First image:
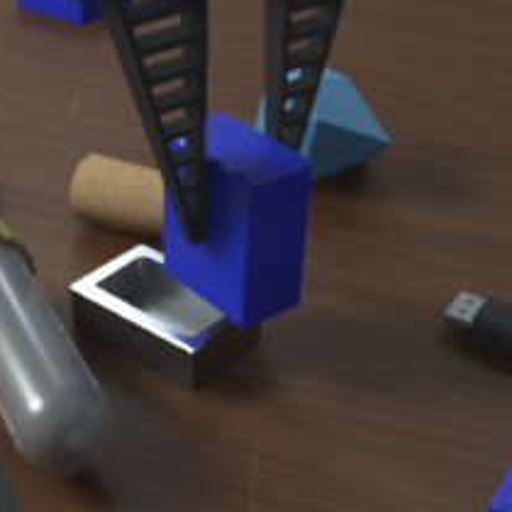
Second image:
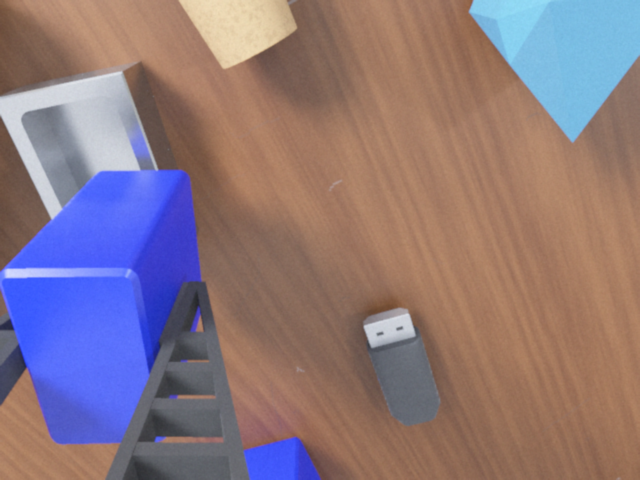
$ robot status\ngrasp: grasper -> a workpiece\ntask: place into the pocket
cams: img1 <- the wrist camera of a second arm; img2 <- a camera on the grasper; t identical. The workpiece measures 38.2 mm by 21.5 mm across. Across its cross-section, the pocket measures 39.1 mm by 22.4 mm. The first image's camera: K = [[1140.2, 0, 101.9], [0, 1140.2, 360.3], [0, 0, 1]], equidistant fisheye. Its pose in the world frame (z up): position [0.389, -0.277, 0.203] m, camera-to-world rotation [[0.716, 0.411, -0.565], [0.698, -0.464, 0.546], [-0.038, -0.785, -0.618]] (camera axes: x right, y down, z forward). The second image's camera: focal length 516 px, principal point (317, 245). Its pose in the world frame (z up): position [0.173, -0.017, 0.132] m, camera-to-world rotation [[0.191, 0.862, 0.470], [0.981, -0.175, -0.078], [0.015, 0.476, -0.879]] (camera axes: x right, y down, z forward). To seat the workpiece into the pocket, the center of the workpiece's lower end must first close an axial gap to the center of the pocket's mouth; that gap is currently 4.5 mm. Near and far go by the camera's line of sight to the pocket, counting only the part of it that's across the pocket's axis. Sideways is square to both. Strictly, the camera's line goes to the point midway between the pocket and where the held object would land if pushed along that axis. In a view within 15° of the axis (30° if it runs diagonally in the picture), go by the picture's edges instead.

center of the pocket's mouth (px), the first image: (165, 293)
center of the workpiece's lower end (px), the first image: (230, 287)
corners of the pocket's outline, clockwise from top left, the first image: (90, 285), (142, 253), (242, 302), (191, 338)
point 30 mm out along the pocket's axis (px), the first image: (164, 204)
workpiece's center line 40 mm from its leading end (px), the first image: (235, 162)
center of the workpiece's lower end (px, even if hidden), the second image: (153, 242)
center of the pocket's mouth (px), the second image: (97, 183)
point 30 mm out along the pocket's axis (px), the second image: (41, 242)
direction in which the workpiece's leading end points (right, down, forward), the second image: [-0.04, -0.47, 0.88]
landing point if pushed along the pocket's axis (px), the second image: (158, 234)
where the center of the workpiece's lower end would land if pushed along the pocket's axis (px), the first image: (229, 300)
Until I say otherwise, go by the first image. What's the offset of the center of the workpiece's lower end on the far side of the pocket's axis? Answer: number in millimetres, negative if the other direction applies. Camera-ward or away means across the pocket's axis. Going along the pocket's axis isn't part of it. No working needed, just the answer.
-2.8
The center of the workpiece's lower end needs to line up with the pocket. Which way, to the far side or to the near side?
far side
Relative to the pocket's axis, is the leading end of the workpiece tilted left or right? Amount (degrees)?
left, 1°
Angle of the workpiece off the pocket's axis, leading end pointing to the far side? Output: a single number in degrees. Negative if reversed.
-1
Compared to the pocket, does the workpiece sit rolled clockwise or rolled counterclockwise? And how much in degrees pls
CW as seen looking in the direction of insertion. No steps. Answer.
clockwise, 12°
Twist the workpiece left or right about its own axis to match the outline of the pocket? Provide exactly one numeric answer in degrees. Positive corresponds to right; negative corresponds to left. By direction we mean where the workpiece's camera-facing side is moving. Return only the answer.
12
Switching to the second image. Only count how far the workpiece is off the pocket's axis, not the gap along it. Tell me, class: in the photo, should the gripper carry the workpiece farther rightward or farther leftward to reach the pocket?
It should carry it farther leftward.
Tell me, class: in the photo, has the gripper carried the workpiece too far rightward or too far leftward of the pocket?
It has carried it too far rightward.
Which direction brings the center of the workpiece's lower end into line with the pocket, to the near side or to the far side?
near side
